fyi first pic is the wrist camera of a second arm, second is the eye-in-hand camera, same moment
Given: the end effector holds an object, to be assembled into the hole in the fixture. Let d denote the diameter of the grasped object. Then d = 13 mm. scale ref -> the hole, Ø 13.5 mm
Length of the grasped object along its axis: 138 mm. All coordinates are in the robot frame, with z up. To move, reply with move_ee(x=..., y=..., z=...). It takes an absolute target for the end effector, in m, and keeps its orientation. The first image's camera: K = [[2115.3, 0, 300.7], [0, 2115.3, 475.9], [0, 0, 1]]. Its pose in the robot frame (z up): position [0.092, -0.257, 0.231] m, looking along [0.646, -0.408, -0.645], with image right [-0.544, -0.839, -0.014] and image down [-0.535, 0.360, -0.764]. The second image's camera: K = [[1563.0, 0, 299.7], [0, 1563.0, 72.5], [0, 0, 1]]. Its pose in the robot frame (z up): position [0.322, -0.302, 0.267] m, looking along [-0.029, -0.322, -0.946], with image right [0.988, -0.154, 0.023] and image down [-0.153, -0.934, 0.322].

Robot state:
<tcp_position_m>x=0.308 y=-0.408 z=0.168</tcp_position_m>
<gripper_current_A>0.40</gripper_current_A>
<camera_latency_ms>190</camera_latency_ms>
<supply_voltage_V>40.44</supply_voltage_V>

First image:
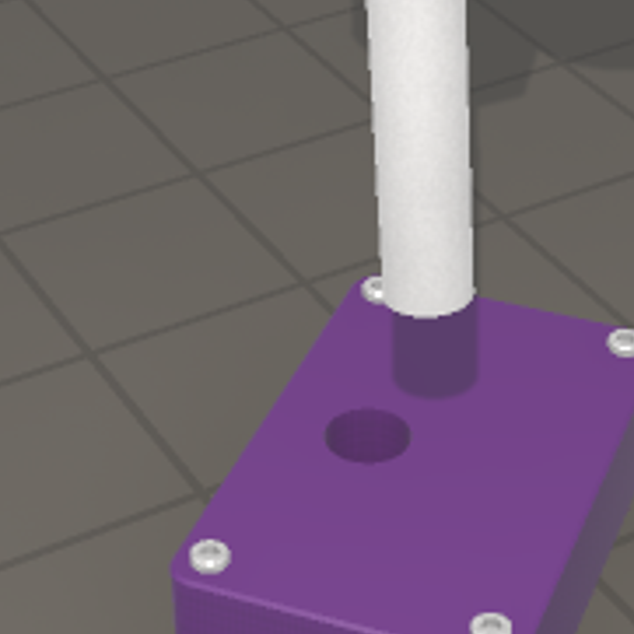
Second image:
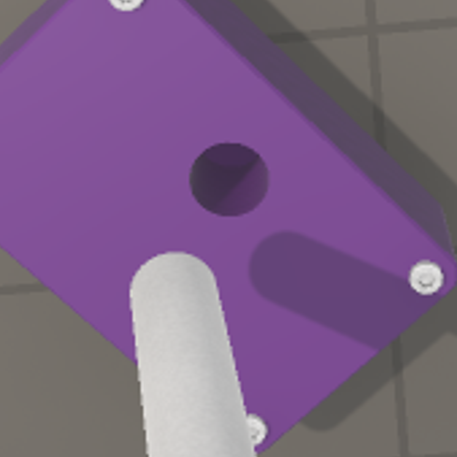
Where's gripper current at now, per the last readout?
0.40 A
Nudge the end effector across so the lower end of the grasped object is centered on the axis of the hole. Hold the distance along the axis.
move_ee(x=0.317, y=-0.404, z=0.168)
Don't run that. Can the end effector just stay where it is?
move_ee(x=0.308, y=-0.408, z=0.168)
